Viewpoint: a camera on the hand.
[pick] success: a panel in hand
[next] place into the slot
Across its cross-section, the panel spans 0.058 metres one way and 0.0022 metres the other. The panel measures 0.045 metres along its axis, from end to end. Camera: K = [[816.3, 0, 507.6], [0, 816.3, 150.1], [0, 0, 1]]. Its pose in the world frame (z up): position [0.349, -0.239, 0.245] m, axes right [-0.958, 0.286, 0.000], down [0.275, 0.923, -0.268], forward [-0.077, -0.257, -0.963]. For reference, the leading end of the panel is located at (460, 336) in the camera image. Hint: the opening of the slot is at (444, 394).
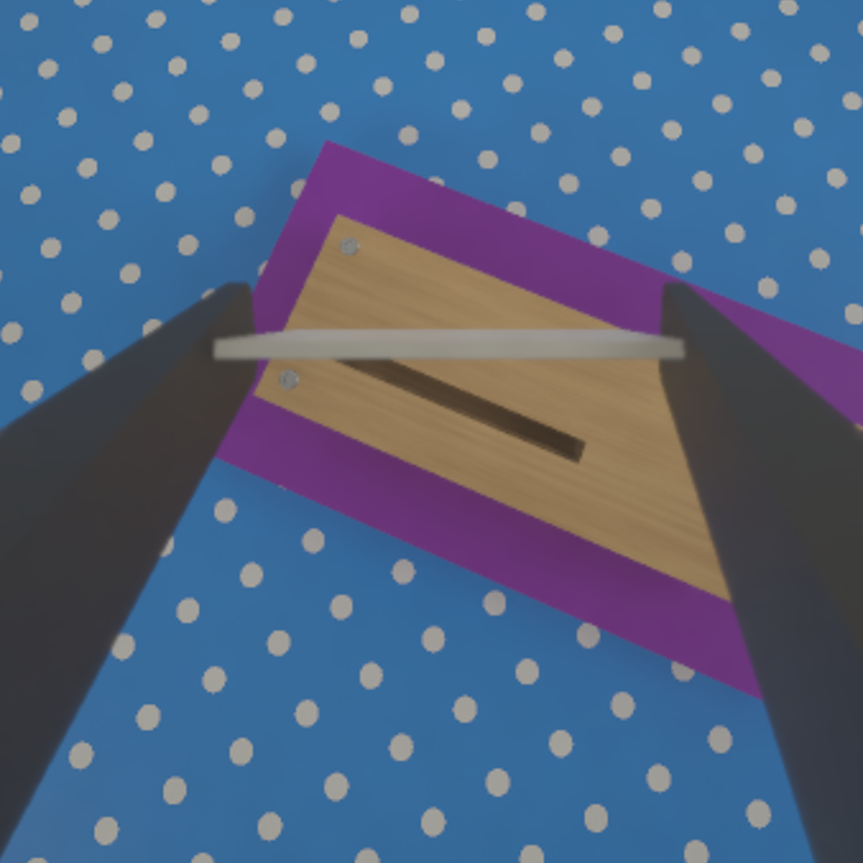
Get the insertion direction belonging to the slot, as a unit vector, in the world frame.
[0.00, 0.00, -1.00]
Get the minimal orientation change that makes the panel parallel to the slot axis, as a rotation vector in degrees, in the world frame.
[5, 0, 0]
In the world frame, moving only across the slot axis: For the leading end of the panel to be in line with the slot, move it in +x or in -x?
+x
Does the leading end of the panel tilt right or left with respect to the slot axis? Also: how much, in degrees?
1.9 degrees left
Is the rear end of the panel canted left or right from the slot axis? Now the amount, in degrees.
1.9 degrees right
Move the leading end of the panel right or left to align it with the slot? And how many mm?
4.5 mm left
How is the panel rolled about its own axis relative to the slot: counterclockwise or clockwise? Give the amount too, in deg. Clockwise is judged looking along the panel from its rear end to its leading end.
21.9 degrees counterclockwise
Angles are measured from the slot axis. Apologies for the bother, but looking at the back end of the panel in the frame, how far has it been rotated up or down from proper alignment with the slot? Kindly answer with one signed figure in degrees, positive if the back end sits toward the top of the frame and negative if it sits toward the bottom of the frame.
-4.9°
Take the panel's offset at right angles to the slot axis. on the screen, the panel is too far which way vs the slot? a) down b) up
b
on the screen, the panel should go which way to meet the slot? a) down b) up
a
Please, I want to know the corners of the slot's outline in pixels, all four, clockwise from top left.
(316, 328), (586, 442), (578, 464), (306, 349)
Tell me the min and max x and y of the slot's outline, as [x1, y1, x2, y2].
[306, 328, 586, 464]
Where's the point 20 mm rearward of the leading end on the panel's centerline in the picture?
(457, 340)
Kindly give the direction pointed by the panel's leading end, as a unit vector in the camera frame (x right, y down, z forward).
[-0.03, 0.19, 0.98]
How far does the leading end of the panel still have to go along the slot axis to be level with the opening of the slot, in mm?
Unclear when looking along the axis: about 11 to 29 mm. A look from the side would help.
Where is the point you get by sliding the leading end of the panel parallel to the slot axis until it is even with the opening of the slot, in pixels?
(467, 342)
